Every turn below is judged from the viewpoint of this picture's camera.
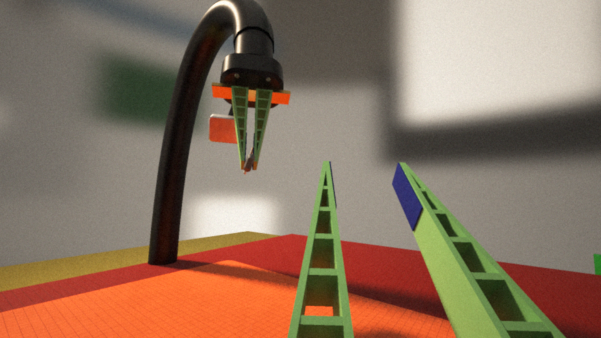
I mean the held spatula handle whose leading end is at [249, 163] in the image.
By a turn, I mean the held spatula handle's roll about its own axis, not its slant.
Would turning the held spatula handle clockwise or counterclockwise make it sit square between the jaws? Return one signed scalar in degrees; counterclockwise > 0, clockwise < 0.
16
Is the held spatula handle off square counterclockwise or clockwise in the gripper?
Clockwise
